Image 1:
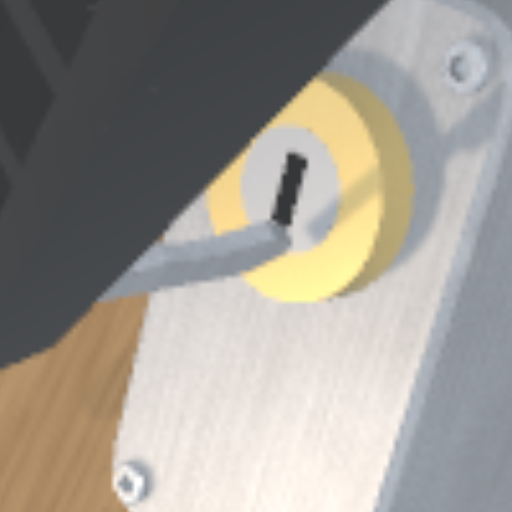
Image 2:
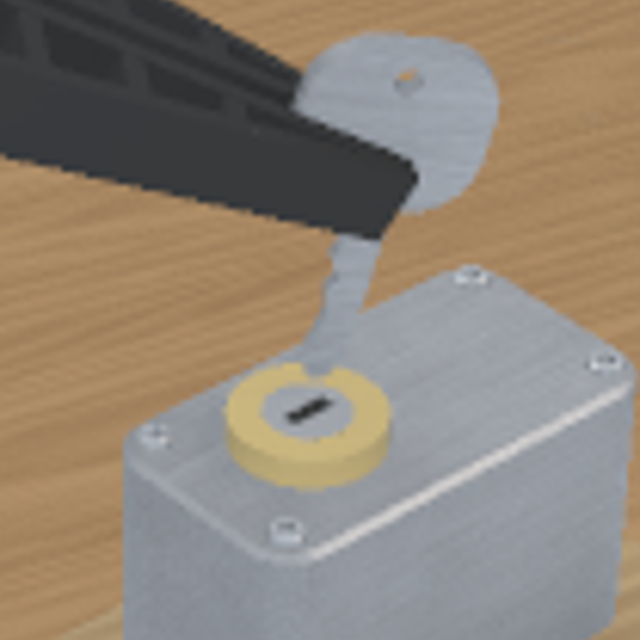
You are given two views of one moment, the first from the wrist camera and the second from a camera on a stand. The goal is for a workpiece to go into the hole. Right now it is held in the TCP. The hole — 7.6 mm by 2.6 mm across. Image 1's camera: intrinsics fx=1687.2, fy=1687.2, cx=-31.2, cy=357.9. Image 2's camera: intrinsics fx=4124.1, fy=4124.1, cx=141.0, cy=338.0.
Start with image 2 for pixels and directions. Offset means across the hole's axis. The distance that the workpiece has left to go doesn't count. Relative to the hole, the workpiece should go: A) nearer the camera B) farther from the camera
A

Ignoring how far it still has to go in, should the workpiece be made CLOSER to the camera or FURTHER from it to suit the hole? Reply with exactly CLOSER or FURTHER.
CLOSER

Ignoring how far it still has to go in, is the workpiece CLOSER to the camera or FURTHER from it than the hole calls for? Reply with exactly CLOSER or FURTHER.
FURTHER

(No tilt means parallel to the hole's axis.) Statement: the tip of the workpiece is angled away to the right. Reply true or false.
false

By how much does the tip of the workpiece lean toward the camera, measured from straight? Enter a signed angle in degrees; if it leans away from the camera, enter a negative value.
-3°

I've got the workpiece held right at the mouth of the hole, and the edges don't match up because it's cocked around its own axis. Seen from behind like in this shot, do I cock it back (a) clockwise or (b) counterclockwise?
b

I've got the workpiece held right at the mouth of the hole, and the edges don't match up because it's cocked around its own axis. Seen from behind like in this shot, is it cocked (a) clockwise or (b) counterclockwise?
a

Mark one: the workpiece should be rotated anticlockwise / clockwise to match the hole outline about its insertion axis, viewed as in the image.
anticlockwise
